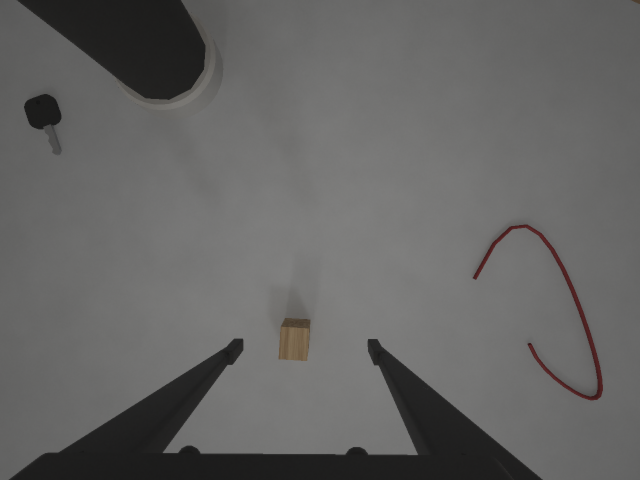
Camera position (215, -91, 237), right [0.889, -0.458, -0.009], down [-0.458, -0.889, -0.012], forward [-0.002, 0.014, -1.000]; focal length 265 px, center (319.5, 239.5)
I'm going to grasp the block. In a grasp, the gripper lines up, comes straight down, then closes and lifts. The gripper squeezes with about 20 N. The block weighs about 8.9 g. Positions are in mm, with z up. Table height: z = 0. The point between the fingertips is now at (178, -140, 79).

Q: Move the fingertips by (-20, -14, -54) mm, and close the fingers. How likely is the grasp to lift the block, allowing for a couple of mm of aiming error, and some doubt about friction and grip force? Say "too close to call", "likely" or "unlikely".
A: too close to call
